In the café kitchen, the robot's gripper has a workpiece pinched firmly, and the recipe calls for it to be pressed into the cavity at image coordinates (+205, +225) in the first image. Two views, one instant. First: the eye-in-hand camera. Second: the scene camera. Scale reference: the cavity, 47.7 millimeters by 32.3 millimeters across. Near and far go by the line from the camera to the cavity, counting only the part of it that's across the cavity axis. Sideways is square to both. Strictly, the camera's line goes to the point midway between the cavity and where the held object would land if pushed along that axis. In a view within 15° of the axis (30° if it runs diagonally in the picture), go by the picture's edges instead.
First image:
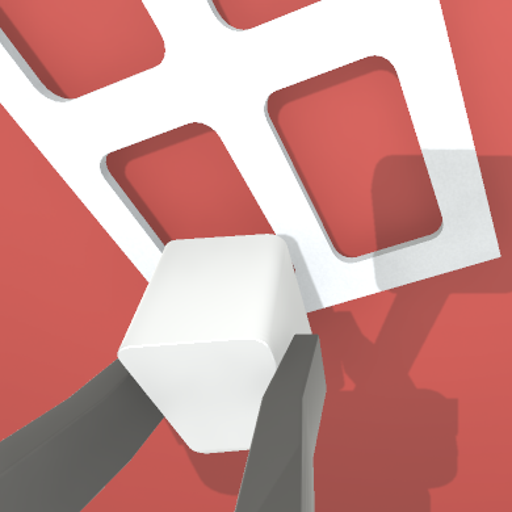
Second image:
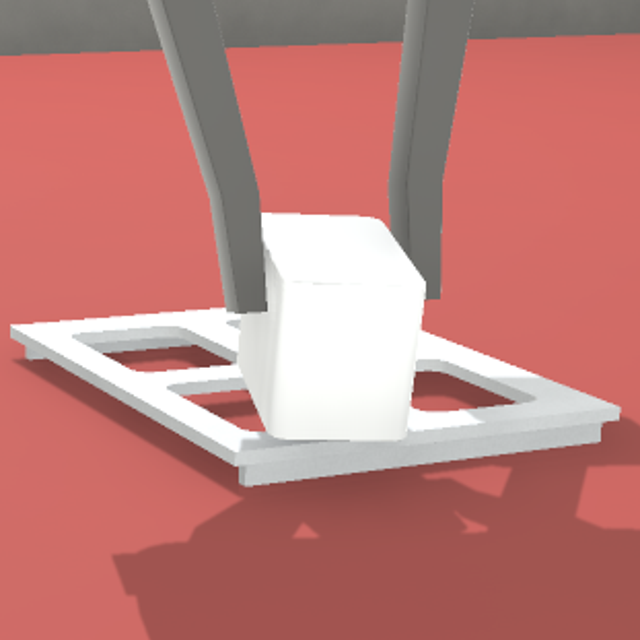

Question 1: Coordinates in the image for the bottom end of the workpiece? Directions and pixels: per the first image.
(248, 300)

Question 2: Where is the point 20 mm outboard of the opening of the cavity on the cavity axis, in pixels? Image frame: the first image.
(178, 264)

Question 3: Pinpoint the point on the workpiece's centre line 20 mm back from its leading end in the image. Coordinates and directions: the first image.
(235, 355)

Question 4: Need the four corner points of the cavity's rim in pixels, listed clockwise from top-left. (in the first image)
(90, 160), (207, 116), (301, 279), (204, 308)

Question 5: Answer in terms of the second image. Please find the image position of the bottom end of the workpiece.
(318, 398)

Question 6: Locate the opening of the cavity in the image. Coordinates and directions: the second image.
(266, 401)

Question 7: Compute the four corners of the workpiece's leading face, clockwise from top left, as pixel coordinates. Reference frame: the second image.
(233, 357), (362, 359), (410, 442), (269, 440)

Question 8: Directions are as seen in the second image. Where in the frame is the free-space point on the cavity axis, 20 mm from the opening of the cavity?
(268, 315)

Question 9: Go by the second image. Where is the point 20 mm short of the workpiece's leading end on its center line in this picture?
(328, 312)

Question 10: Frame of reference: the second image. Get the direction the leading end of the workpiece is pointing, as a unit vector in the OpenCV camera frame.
[-0.10, 0.90, 0.42]

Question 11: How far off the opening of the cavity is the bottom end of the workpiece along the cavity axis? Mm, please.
6 mm

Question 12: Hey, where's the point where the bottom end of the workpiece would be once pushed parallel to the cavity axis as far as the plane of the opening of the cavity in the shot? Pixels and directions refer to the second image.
(317, 424)

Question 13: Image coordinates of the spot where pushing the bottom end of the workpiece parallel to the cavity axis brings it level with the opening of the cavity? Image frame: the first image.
(253, 288)

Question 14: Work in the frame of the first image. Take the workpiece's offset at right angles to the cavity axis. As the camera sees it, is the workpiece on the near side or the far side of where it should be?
the far side

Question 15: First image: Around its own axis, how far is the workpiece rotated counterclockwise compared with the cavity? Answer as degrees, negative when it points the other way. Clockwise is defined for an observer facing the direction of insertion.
-16

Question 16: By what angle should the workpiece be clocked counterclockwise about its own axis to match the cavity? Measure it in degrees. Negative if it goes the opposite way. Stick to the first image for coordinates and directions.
16

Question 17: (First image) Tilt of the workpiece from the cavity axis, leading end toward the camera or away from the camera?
toward

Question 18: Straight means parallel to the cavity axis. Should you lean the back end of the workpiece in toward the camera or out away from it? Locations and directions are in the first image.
toward

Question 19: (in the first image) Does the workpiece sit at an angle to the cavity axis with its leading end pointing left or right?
left
